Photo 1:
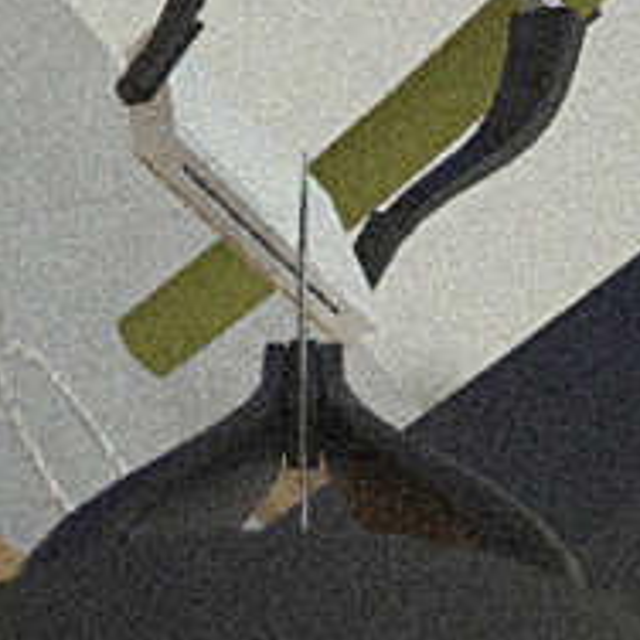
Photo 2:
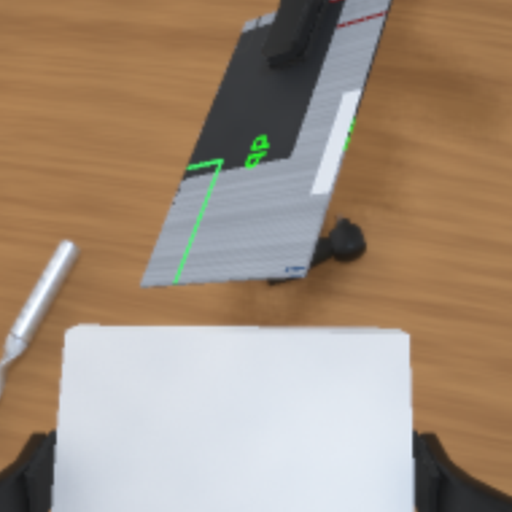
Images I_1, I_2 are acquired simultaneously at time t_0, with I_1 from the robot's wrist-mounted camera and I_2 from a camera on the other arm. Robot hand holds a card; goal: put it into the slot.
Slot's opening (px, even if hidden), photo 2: [241, 333]
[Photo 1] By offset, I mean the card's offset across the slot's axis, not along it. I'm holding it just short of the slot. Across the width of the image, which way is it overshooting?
To the right.
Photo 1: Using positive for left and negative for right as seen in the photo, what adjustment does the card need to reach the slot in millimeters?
+7.5 mm
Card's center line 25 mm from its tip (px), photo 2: [248, 188]
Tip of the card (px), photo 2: [214, 282]
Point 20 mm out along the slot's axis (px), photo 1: [276, 288]
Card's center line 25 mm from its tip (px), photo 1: [305, 302]
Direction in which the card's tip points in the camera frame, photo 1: [-0.01, -0.23, 0.97]
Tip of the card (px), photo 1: [306, 267]
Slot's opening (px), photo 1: [263, 244]
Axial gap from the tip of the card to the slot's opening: 10.0 mm
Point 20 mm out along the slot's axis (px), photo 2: [243, 252]
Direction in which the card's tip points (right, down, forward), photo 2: [-0.31, 0.91, -0.28]
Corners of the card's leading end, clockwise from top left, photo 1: [303, 155], [307, 155], [308, 373], [304, 373]
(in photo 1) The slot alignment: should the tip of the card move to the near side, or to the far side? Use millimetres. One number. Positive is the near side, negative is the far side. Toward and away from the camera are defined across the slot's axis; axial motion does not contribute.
+3.4
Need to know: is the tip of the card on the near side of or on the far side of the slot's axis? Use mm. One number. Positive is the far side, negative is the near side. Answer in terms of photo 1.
+3.4
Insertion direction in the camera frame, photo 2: [-0.02, 0.95, -0.32]
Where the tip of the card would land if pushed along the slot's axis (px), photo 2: [212, 324]
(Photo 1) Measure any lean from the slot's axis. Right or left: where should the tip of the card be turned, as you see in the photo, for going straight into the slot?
left
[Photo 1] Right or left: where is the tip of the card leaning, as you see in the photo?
right
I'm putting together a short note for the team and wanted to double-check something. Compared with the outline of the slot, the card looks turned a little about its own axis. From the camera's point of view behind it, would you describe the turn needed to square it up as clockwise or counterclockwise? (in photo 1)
Counterclockwise
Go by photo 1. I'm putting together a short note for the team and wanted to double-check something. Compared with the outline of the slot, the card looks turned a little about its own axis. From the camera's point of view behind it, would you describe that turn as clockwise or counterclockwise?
Clockwise
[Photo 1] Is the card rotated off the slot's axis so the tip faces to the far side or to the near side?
Far side
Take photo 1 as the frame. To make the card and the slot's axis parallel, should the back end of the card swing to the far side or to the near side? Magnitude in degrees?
Far side, 15 deg
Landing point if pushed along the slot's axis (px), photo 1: [298, 246]
